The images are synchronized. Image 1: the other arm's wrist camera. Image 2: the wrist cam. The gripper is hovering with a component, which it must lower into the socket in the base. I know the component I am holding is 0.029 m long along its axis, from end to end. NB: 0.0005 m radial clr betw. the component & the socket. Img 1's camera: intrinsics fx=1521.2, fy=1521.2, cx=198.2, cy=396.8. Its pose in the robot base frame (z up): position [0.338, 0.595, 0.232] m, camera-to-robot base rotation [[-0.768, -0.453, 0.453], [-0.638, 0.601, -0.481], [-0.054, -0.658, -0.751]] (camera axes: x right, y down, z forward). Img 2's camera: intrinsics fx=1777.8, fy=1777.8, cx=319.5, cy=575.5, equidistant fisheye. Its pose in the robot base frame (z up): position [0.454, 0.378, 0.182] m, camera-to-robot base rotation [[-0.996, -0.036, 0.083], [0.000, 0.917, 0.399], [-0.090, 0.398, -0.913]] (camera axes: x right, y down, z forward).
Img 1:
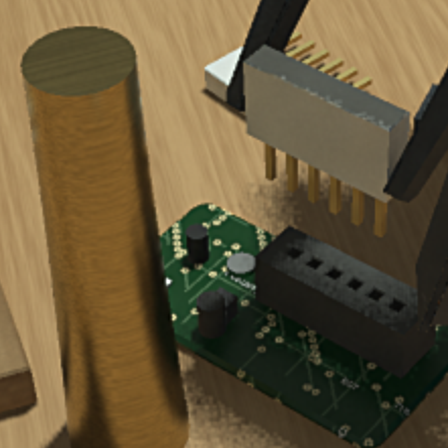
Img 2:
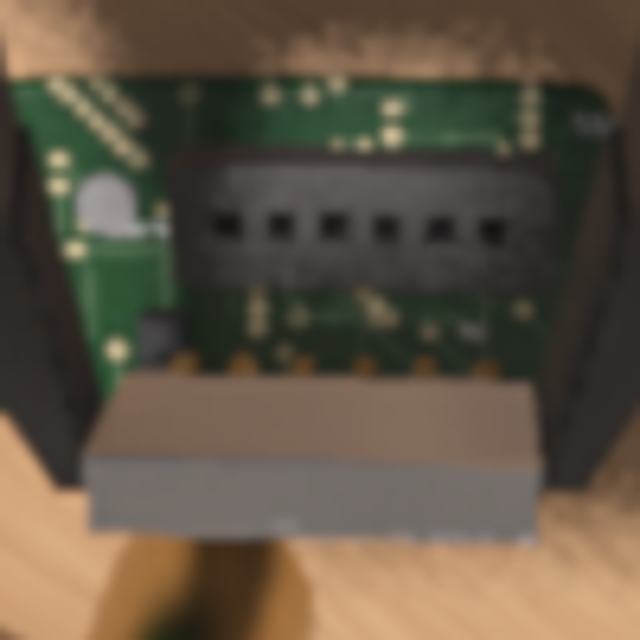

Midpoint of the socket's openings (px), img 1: (344, 278)
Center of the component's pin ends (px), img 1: (324, 205)
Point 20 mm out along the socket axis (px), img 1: (346, 203)
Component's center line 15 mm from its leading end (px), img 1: (324, 145)
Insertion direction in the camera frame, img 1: [0.05, 0.66, 0.75]
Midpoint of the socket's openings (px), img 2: (360, 228)
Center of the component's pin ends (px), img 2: (335, 366)
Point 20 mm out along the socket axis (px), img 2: (344, 279)
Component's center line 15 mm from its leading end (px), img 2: (323, 430)
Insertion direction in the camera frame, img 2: [0.09, -0.40, 0.91]
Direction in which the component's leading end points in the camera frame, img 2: [0.07, -0.43, 0.90]
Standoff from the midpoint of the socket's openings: 24.1 mm
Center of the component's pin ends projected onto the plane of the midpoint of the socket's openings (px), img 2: (355, 294)
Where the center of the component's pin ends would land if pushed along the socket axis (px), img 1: (323, 295)
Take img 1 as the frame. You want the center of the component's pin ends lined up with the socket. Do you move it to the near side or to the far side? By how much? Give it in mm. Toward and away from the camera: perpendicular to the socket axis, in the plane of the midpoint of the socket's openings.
5.1 mm to the far side
